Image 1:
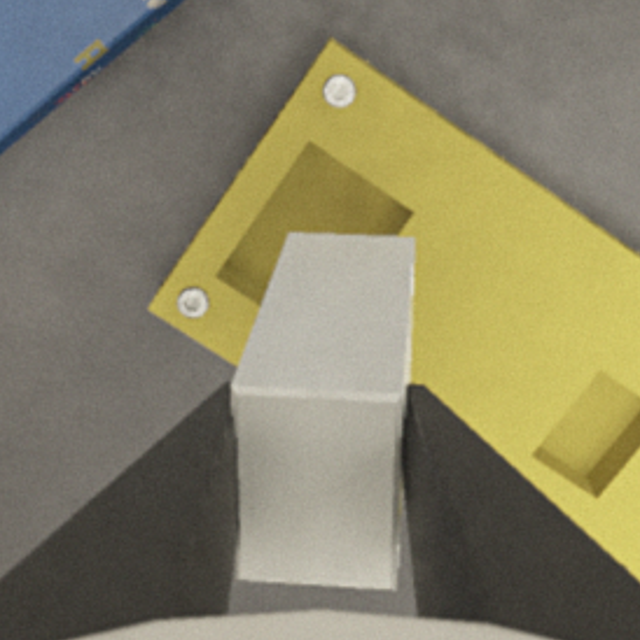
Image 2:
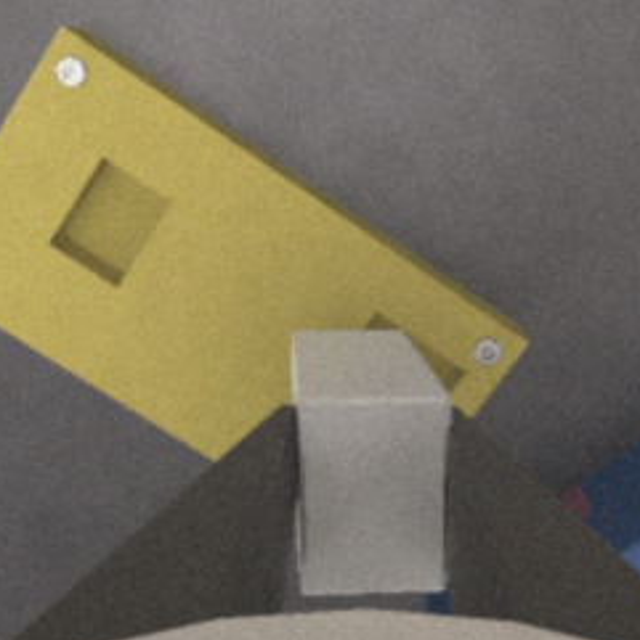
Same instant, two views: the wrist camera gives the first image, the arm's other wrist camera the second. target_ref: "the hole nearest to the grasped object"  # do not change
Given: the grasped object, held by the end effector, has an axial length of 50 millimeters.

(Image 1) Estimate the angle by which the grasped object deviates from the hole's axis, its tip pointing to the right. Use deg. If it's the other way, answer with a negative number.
5.5
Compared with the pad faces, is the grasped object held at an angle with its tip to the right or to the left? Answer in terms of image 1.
right
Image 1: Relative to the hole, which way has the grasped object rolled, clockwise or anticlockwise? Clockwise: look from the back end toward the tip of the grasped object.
anticlockwise
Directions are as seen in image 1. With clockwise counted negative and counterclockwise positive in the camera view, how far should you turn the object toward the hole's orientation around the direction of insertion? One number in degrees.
-34.1°
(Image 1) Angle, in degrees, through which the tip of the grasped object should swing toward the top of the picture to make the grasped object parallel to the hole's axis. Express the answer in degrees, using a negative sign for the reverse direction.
-6.6
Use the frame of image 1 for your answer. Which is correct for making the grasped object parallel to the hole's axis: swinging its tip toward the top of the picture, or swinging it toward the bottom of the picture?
down
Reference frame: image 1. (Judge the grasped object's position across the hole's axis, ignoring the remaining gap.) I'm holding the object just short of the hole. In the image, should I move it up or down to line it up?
up
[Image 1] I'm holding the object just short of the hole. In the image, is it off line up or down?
down
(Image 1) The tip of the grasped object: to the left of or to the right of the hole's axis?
right
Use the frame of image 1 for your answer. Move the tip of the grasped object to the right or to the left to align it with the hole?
left
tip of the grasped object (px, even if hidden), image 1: [350, 312]
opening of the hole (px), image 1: [313, 244]
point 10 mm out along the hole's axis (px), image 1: [313, 260]
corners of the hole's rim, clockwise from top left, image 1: [309, 140], [414, 212], [318, 344], [214, 276]
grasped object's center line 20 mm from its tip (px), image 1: [339, 371]
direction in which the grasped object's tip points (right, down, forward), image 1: [0.10, -0.38, 0.92]
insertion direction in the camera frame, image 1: [0.00, -0.27, 0.96]
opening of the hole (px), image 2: [379, 398]
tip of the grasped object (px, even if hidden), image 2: [346, 402]
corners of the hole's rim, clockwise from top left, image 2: [376, 311], [467, 371], [383, 482], [293, 425]
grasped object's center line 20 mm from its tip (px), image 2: [355, 433]
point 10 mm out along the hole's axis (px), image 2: [380, 418]
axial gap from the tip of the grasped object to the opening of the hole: 18 mm
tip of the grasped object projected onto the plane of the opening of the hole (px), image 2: [349, 368]
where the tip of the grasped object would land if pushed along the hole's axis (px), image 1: [348, 280]
